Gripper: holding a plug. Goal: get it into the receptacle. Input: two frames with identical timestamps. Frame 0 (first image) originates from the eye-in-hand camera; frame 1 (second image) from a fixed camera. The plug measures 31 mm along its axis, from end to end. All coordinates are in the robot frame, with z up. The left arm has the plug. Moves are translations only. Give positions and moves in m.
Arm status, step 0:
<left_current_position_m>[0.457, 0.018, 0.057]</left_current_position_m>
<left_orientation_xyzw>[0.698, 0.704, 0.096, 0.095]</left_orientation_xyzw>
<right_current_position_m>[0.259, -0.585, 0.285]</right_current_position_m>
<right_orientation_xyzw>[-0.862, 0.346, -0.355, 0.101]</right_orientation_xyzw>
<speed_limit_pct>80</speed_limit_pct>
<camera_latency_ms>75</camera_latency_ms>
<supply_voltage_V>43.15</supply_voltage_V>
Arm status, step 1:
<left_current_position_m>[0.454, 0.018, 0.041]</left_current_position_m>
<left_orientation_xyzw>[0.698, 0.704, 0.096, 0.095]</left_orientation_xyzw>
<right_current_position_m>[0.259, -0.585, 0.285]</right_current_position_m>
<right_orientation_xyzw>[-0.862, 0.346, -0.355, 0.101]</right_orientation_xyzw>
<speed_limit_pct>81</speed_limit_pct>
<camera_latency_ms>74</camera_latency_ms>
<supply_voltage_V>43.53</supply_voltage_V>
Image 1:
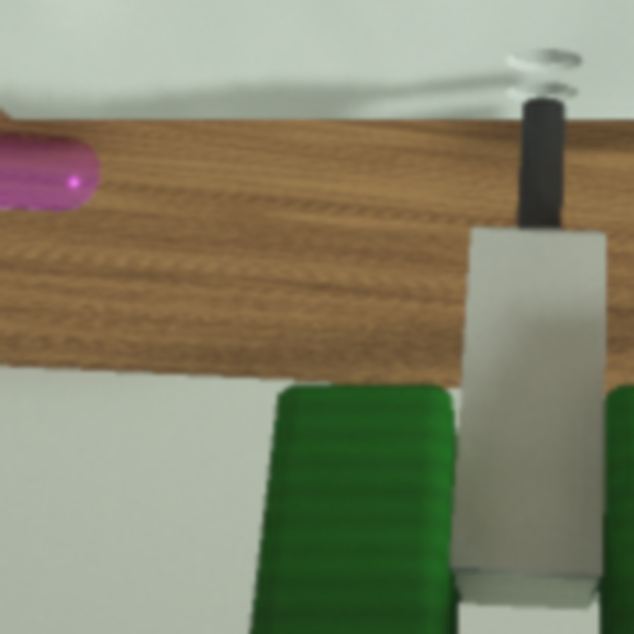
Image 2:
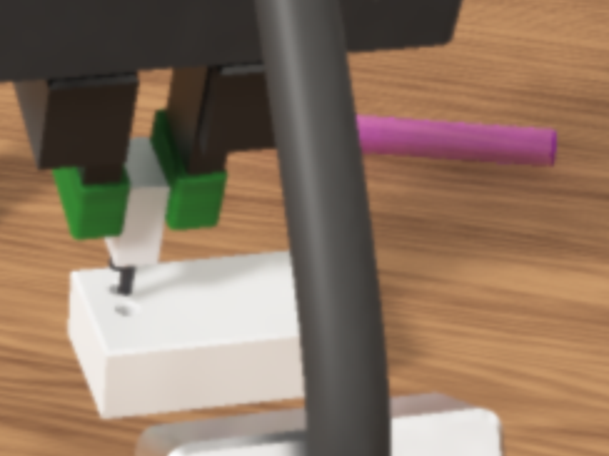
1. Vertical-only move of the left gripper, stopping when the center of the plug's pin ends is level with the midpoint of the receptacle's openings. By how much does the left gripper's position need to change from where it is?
[0.000, 0.000, -0.003]
